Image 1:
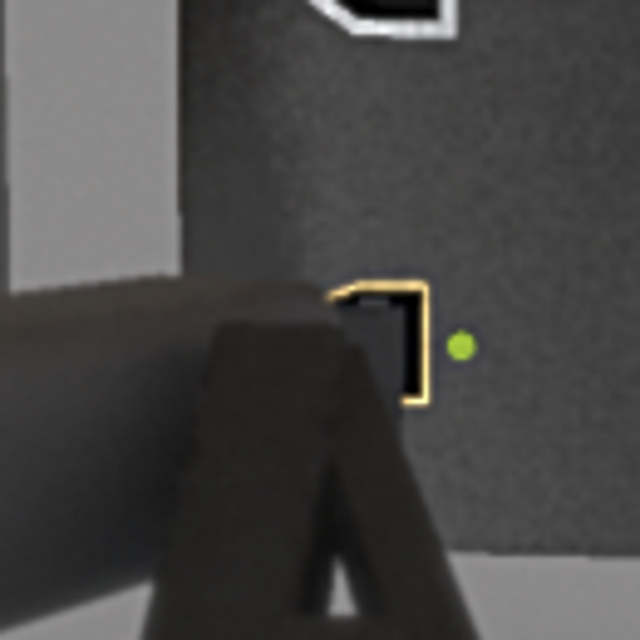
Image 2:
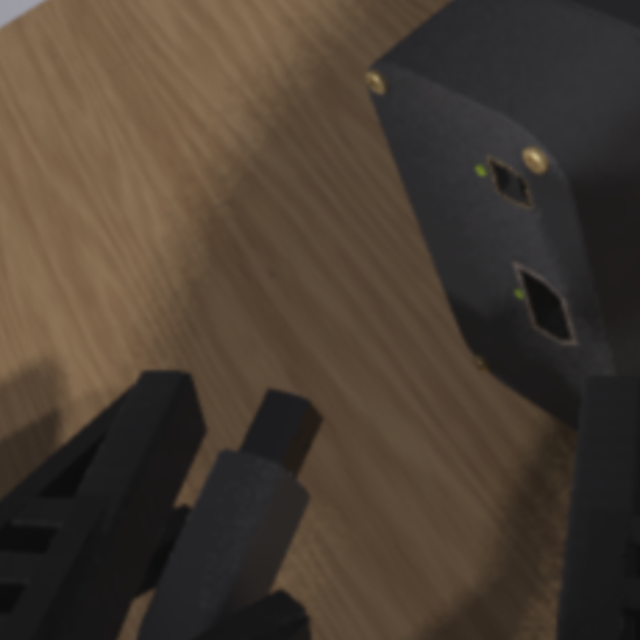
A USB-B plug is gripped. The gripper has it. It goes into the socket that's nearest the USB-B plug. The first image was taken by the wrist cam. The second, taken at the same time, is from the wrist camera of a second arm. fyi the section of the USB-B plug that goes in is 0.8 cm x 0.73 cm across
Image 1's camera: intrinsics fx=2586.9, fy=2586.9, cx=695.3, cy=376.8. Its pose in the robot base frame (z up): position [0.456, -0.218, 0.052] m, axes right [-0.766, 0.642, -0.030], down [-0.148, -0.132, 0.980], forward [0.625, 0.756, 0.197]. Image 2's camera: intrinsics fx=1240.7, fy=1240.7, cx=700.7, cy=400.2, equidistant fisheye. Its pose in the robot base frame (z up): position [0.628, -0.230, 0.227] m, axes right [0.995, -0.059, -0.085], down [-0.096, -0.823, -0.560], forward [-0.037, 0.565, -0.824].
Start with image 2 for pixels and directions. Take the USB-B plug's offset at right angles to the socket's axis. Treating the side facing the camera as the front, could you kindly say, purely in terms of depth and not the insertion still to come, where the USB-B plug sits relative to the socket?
Behind it
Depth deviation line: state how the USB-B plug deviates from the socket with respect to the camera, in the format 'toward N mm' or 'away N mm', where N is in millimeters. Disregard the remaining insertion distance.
away 8.0 mm
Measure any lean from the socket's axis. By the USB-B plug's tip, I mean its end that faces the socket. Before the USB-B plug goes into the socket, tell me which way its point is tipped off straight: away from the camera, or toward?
Away
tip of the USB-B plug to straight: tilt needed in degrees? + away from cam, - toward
-10°
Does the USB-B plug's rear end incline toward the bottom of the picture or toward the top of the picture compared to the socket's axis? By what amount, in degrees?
down, 18 degrees
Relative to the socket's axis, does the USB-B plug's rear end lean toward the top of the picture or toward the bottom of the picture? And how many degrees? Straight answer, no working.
down, 18 degrees
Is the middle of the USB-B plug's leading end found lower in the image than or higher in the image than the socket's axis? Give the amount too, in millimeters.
lower, 1.7 mm
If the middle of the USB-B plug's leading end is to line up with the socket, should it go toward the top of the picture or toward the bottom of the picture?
up
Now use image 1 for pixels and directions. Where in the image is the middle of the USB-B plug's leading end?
(345, 375)
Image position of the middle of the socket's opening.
(371, 342)
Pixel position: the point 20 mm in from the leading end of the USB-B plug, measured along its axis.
(151, 419)
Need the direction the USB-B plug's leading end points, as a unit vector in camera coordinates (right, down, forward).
[0.34, -0.10, 0.94]
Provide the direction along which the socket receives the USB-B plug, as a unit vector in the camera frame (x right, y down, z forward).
[-0.01, -0.20, 0.98]
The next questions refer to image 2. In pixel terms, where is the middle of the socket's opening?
(511, 184)
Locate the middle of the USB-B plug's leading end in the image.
(298, 404)
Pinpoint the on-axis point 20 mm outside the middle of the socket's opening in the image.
(425, 265)
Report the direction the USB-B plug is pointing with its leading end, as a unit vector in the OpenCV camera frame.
[0.28, -0.84, 0.46]
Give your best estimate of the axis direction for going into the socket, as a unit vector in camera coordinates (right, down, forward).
[0.60, -0.69, 0.40]
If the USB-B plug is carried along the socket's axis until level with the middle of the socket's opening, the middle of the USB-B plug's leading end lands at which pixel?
(503, 205)
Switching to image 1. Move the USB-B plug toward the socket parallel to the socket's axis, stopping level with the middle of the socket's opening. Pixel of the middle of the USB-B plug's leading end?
(424, 247)
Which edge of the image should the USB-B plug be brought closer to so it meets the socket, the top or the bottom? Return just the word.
bottom
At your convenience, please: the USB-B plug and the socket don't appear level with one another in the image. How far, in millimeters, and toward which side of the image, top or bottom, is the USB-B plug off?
Toward the top, 7.1 mm
